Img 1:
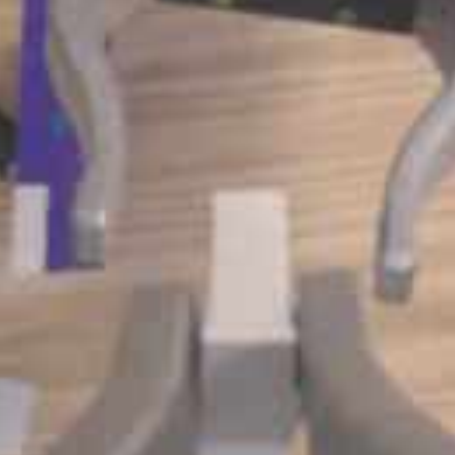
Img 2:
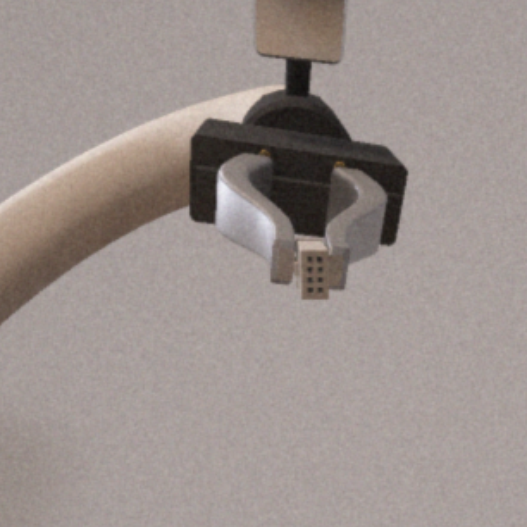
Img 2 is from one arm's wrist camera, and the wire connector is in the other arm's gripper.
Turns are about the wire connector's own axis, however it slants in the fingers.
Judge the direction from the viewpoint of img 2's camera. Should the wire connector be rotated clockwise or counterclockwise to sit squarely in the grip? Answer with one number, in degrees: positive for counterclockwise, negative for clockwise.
-7
